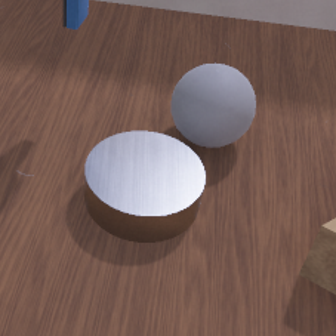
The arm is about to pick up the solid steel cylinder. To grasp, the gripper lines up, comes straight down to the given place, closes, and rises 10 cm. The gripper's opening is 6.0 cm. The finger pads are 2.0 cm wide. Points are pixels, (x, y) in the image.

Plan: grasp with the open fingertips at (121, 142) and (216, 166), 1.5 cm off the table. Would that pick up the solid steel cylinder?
No.
